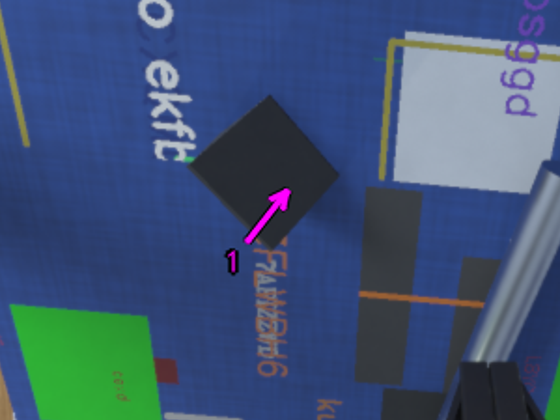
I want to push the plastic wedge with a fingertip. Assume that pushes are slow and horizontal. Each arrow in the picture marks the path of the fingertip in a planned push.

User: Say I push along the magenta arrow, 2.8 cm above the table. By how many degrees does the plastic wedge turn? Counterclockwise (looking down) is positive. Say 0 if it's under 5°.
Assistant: 43
